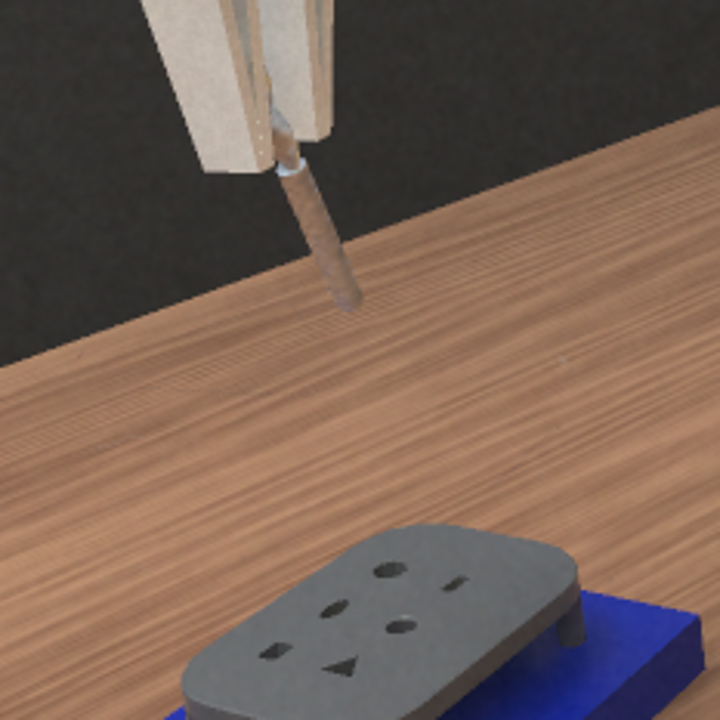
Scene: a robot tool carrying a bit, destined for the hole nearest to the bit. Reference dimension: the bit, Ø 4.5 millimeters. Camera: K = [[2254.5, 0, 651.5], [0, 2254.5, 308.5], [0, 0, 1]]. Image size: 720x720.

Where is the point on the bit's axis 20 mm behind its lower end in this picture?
[306, 200]

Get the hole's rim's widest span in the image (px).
32

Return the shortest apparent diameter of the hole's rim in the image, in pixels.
15

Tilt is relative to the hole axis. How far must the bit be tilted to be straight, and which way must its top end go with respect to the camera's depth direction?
16 degrees, top end away from the camera

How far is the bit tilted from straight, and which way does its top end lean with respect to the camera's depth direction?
16 degrees, top end toward the camera

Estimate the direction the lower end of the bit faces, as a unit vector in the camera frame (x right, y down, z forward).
[0.24, 0.75, 0.61]

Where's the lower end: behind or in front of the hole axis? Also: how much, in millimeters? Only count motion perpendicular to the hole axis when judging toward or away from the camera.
4 mm in front

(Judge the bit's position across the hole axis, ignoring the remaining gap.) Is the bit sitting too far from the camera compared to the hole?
No

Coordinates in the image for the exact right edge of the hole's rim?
[416, 621]

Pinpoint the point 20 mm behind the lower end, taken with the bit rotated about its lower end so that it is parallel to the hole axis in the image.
[331, 177]

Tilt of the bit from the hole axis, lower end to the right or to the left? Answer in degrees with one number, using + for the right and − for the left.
12

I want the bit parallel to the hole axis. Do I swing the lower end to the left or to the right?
Left

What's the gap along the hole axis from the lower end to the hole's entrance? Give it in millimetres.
57 mm

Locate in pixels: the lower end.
[350, 304]

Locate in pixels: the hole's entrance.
[401, 624]

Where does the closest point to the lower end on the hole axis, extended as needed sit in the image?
[350, 294]

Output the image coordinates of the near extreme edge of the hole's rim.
[402, 631]

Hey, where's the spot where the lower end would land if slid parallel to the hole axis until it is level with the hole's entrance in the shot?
[401, 637]
